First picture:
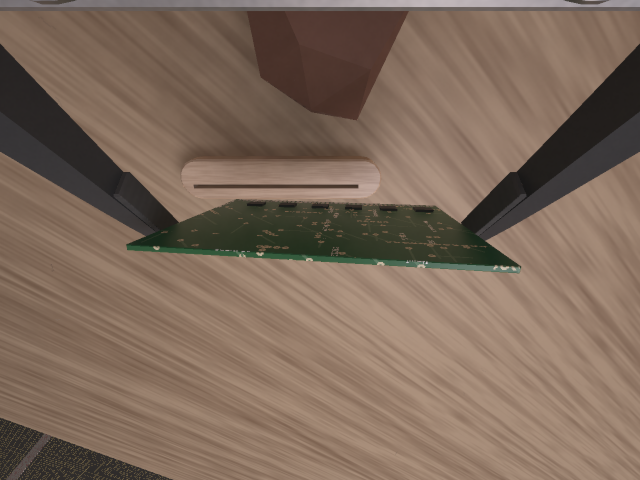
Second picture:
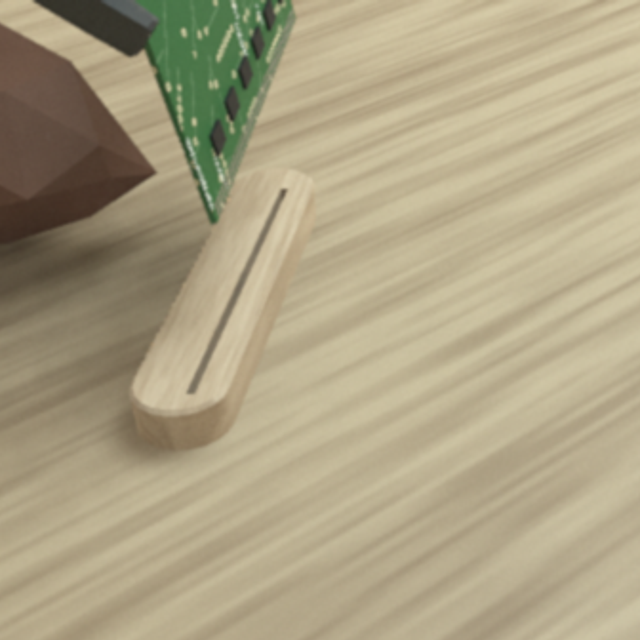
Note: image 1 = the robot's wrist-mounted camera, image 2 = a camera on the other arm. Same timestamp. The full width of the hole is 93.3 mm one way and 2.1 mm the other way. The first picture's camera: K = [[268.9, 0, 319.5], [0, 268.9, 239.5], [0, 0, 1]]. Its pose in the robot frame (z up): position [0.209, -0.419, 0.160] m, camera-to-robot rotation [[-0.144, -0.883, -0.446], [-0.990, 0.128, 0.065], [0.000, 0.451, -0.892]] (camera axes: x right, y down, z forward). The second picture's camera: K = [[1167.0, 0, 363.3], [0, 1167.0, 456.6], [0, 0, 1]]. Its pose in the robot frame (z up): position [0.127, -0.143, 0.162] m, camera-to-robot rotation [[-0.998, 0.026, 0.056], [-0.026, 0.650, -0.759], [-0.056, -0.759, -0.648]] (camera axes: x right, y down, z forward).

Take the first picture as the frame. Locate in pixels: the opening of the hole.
(276, 186)
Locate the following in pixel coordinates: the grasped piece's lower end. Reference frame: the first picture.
(331, 203)
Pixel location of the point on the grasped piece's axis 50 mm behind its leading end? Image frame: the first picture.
(316, 236)
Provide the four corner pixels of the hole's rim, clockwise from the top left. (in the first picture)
(196, 184), (355, 184), (354, 188), (197, 188)
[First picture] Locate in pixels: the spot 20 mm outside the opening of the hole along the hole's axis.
(270, 197)
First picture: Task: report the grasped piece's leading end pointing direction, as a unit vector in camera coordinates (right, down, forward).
[0.13, -0.32, 0.94]
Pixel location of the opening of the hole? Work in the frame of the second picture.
(243, 278)
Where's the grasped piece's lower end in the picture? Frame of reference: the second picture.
(258, 111)
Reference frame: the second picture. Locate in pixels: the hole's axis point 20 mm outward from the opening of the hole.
(232, 205)
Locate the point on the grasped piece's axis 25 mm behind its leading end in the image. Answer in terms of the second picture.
(228, 16)
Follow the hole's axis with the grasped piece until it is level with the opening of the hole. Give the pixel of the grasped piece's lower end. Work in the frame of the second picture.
(271, 218)
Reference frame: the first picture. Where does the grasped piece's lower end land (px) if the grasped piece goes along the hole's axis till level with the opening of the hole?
(329, 186)
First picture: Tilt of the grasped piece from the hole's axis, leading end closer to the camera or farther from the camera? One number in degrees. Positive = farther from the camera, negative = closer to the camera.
6
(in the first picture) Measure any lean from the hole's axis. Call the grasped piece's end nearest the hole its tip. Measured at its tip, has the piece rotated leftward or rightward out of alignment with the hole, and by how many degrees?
Rightward, 9°
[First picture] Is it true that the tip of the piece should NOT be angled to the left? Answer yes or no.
no
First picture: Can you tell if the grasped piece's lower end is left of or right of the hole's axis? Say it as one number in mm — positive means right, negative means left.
29
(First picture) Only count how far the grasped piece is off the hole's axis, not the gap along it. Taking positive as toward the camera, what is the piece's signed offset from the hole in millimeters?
+7 mm
